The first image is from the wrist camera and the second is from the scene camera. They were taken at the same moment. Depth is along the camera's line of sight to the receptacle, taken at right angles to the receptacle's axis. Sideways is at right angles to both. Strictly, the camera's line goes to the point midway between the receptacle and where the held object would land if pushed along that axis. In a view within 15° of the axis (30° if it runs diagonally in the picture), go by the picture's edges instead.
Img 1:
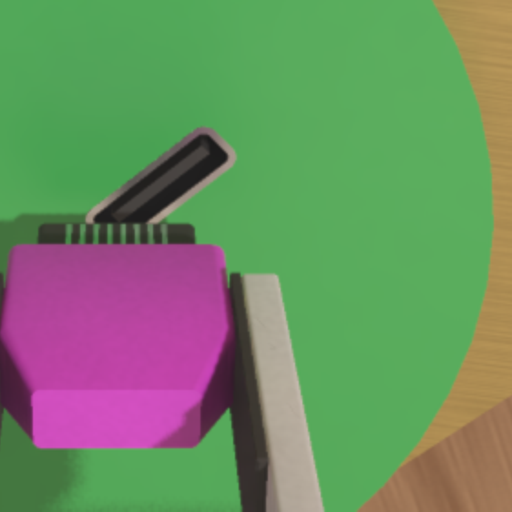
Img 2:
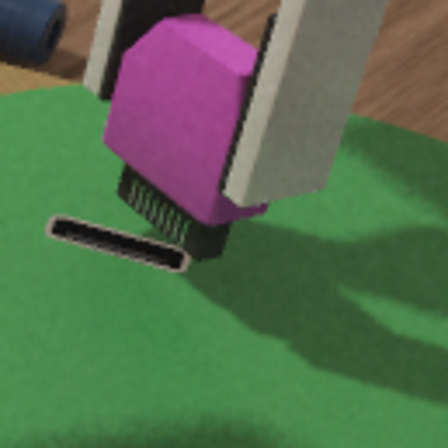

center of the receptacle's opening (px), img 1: [160, 188]
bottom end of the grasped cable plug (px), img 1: [116, 239]
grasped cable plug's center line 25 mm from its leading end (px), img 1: [116, 415]
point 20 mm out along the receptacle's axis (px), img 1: [165, 309]
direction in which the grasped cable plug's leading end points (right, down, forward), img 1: [0.00, -0.37, 0.93]
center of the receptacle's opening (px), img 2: [116, 243]
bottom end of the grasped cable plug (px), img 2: [167, 224]
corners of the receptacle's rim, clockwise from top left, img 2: [56, 216], [185, 252], [179, 270], [49, 234]
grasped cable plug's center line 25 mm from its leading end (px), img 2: [218, 46]
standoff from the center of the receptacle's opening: 5.2 mm
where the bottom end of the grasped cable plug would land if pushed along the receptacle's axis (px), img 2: [157, 259]
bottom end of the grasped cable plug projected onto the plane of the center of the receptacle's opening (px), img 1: [117, 210]

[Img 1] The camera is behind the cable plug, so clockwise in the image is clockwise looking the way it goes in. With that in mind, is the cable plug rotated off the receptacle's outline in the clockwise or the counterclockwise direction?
It's rotated off in the clockwise direction.

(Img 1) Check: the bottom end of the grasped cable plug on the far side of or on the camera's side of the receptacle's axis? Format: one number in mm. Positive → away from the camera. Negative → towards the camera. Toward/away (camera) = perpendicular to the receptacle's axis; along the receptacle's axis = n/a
+2.6

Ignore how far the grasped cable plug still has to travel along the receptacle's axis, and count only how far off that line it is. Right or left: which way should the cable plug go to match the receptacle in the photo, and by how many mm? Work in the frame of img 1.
Right, 4.5 mm

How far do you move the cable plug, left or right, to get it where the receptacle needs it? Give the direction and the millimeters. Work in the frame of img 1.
4.5 mm right
